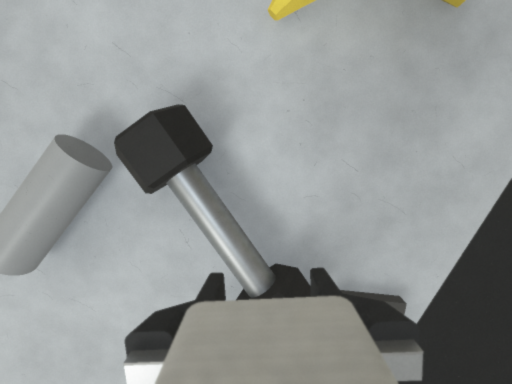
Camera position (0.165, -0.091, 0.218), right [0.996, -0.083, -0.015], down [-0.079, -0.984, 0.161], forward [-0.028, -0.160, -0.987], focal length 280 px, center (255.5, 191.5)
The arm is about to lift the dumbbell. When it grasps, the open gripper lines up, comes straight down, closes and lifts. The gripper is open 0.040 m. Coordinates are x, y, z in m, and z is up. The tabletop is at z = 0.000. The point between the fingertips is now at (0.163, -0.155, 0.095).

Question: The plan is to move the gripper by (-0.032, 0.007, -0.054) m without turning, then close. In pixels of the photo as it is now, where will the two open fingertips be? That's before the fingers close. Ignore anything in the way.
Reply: (186, 239) and (246, 236)

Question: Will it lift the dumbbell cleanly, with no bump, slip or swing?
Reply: No.
